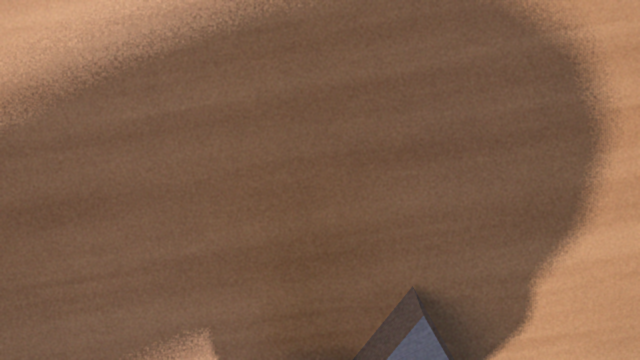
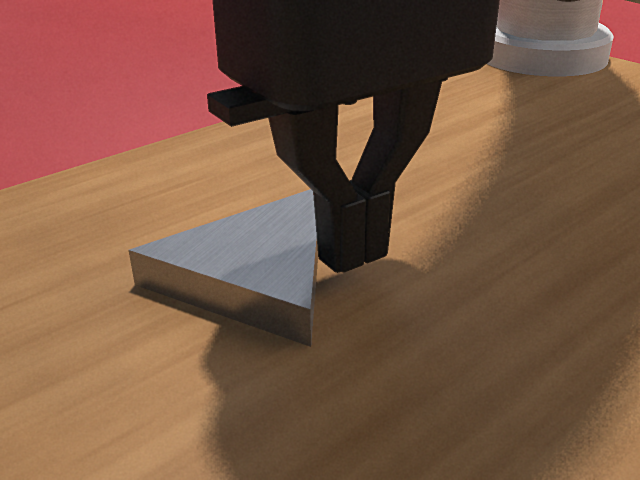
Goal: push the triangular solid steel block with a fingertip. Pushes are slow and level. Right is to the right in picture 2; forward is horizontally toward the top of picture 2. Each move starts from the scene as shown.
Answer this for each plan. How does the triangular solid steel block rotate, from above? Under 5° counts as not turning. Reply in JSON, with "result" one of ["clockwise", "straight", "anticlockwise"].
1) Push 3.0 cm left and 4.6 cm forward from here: {"result": "anticlockwise"}
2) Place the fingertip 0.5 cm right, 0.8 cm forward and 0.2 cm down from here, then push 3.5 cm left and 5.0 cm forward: {"result": "anticlockwise"}
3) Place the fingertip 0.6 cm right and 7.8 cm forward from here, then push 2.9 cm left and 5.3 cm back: {"result": "straight"}
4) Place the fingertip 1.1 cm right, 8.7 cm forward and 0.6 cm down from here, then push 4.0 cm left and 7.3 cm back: {"result": "straight"}
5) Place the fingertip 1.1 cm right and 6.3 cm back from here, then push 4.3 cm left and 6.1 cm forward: {"result": "clockwise"}
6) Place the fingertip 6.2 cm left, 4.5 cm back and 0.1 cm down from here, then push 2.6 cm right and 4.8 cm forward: {"result": "straight"}
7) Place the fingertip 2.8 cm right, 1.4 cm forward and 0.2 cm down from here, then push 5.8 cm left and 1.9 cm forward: {"result": "anticlockwise"}
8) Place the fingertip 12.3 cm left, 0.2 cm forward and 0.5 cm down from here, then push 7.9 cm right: {"result": "anticlockwise"}
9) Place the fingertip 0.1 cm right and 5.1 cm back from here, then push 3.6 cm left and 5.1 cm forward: {"result": "clockwise"}
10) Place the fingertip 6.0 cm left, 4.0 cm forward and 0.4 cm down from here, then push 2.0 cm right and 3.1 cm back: {"result": "straight"}
